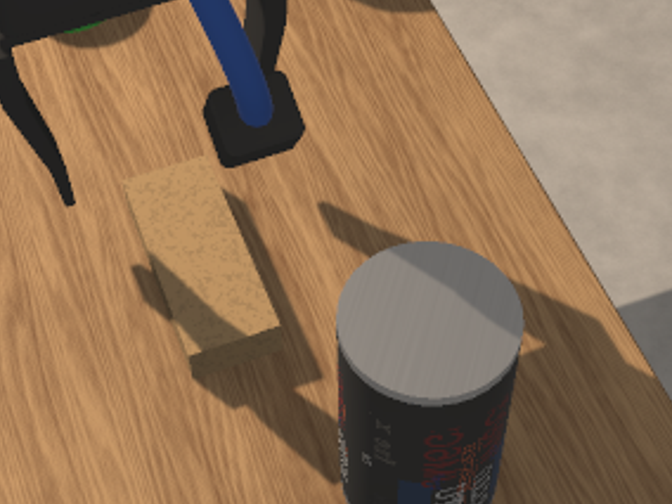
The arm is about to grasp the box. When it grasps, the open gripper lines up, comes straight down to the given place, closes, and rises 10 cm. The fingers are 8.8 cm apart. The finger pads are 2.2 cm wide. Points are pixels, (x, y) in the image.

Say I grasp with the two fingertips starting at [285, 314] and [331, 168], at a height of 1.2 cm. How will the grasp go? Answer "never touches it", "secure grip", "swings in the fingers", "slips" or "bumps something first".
bumps something first
